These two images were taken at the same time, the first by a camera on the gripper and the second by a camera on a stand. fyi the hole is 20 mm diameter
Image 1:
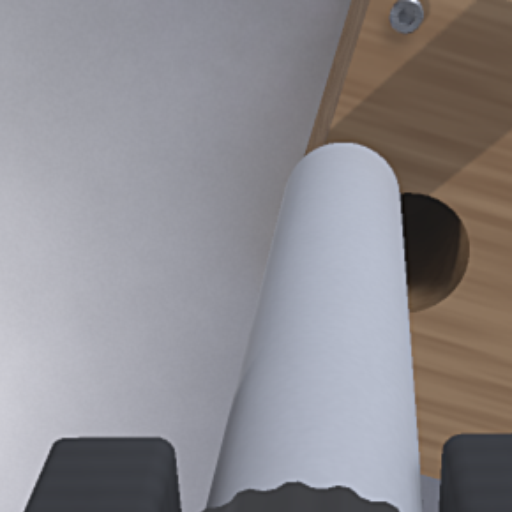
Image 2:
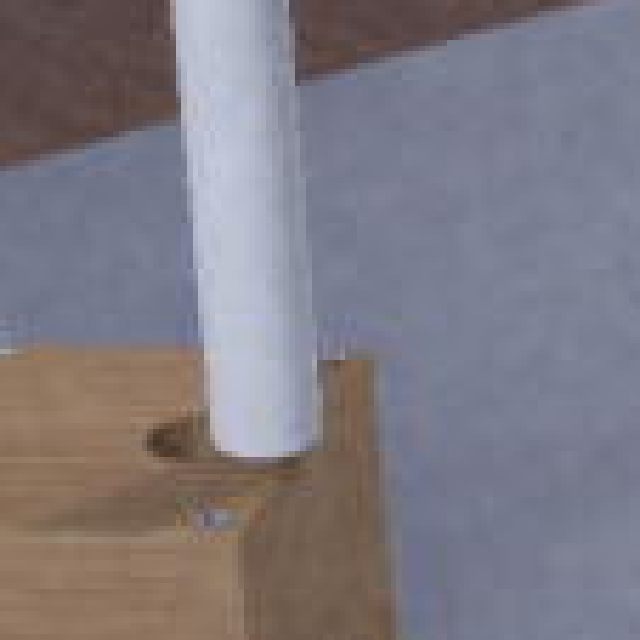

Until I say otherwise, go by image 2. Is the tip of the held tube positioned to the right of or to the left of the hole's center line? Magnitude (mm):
Right, 9.7 mm
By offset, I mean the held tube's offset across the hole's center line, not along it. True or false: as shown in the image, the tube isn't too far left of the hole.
True
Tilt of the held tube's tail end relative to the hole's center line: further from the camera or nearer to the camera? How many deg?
Nearer, 1°
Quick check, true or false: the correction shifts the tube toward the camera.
False
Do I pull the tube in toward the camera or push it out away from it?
Push it out away from the camera, 10.3 mm.
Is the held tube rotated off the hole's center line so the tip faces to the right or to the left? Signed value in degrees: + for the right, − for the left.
-1
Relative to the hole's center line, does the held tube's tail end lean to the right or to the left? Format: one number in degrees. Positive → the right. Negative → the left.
1
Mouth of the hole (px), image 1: [405, 254]
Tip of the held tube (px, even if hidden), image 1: [341, 199]
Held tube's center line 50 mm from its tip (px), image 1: [330, 330]
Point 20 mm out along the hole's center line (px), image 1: [411, 305]
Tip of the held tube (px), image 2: [267, 439]
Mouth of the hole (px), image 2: [205, 436]
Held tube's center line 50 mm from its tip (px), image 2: [241, 137]
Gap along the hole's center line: 2.6 mm
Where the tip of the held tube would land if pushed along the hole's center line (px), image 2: [268, 454]
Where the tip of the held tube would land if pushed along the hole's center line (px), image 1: [341, 194]
